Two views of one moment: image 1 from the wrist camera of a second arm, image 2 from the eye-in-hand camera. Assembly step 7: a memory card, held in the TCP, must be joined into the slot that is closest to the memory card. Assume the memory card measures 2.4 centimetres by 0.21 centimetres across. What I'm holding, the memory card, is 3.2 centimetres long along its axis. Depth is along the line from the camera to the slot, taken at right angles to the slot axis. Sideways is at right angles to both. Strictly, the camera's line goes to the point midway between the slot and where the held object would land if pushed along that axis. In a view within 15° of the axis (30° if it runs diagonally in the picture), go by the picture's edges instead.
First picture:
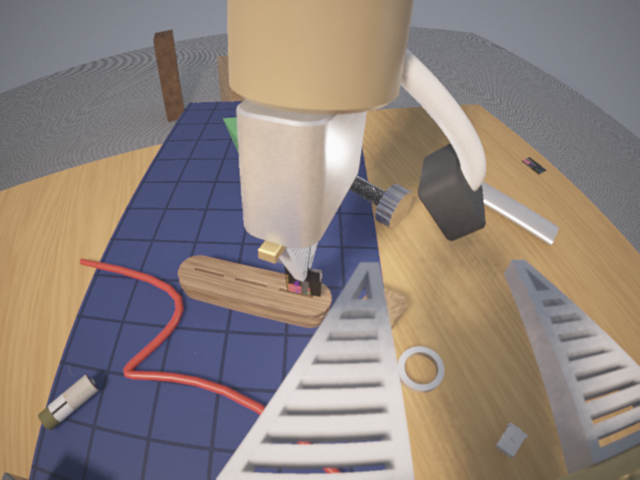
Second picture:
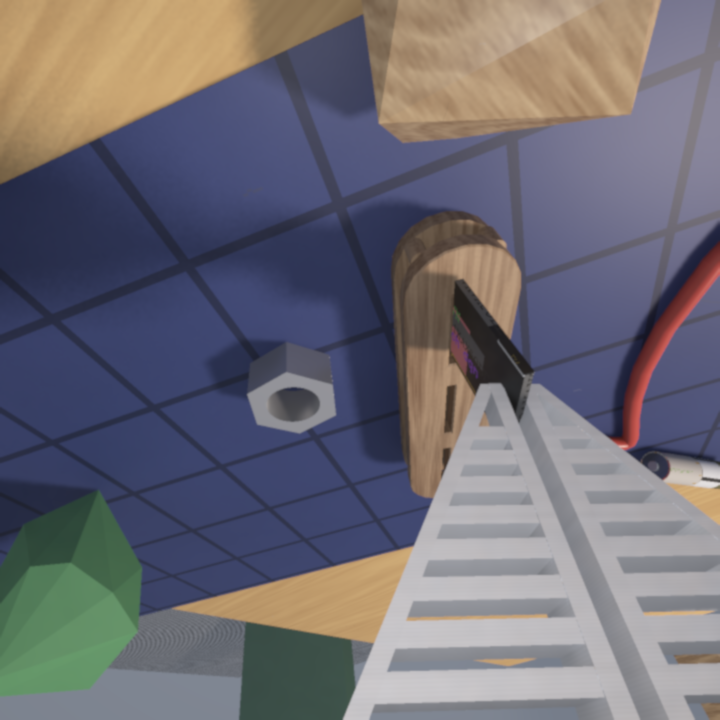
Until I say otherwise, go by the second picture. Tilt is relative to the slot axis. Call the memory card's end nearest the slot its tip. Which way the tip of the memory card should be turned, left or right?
It should be turned to the right.

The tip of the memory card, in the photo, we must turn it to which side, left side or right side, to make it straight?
right

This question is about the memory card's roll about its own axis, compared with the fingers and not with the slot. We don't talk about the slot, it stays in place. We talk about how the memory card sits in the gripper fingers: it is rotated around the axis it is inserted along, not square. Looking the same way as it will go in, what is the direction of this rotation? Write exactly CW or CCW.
CCW

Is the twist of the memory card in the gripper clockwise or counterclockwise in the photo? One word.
counterclockwise

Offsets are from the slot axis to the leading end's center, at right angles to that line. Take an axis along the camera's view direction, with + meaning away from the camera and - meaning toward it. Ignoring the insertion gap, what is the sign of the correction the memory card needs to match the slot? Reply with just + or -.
+

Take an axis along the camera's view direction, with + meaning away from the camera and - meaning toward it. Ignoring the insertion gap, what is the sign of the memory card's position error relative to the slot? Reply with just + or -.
-

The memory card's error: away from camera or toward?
Toward the camera.
